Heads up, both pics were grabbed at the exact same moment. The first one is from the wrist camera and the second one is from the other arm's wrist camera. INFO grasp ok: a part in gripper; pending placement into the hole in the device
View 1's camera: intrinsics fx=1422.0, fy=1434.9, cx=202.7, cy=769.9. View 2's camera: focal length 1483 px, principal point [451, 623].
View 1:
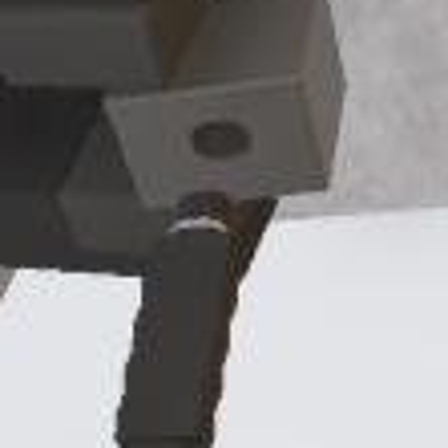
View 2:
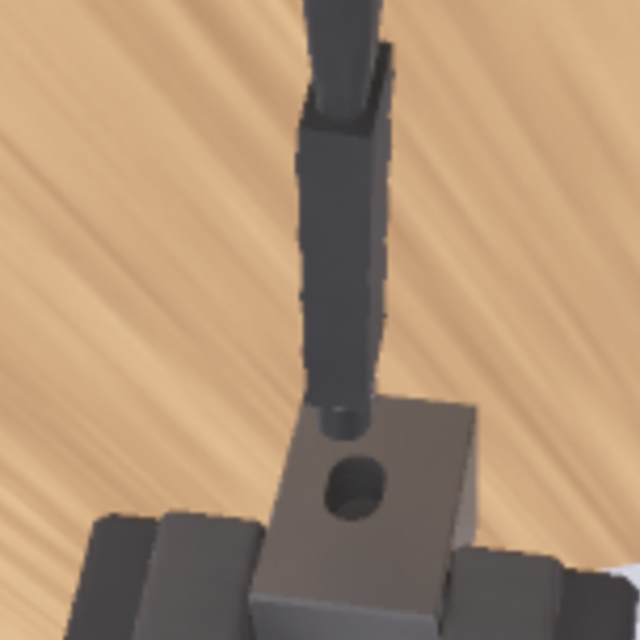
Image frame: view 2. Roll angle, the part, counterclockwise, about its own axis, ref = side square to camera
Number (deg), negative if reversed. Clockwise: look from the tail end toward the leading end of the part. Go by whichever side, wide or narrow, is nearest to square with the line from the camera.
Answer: -9
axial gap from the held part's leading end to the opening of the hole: 0.9 cm
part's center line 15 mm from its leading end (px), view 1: [182, 332]
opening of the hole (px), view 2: [355, 487]
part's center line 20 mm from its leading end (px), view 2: [346, 194]
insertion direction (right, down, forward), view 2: [0.01, 0.53, 0.85]
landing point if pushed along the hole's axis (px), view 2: [354, 487]
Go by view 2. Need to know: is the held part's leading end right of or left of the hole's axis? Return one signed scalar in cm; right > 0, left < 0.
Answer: 0.0
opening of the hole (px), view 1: [220, 140]
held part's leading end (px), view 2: [345, 410]
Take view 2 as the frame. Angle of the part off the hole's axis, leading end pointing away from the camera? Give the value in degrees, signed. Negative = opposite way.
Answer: +2
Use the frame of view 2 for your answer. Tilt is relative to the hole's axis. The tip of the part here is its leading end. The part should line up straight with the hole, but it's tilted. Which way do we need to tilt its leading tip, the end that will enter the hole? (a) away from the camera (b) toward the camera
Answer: b
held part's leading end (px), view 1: [205, 205]
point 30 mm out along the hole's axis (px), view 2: [319, 173]
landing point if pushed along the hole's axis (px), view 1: [219, 139]
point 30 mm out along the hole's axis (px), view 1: [170, 375]
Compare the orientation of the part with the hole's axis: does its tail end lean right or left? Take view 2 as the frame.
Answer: right
